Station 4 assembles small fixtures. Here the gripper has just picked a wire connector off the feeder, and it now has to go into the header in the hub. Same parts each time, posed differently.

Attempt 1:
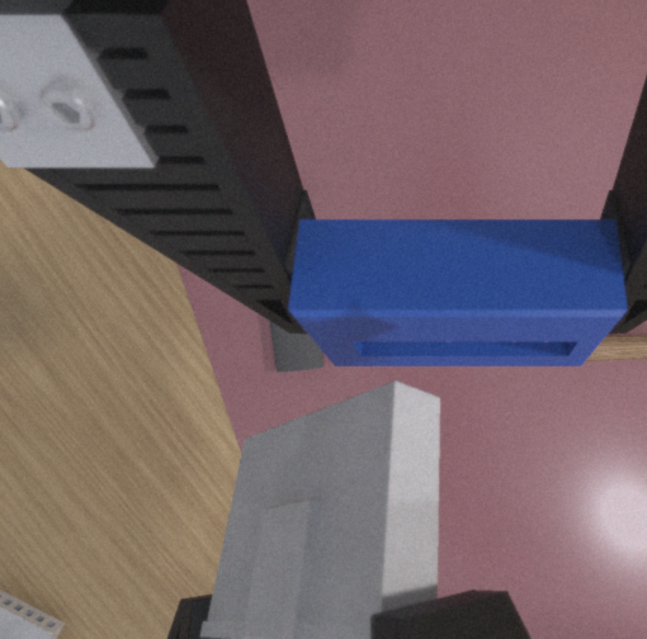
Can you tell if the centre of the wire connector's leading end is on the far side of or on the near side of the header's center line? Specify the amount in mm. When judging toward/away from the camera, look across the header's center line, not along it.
5.6 mm to the near side
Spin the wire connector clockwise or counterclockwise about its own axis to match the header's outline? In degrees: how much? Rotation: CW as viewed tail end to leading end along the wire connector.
42 degrees clockwise
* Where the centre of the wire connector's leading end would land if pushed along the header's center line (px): (339, 334)
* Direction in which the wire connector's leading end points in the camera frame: [0.00, -0.87, 0.49]
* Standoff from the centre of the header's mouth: 14.1 mm

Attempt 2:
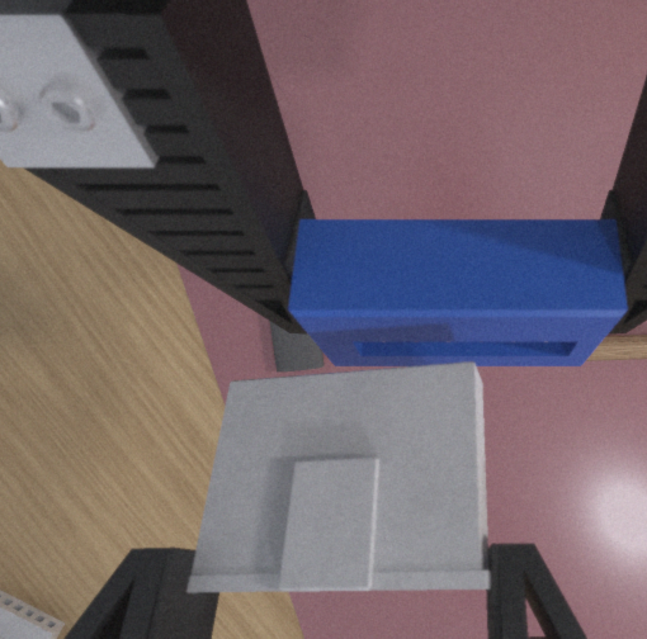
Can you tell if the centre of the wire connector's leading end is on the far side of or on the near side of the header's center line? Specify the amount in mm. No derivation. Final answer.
7.9 mm to the near side
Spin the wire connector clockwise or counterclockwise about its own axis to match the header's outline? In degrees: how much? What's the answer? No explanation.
10 degrees clockwise
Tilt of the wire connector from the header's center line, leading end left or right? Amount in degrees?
0 degrees
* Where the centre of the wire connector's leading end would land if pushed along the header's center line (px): (361, 331)
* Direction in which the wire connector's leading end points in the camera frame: [-0.01, -0.89, 0.46]
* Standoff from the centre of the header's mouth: 8.2 mm
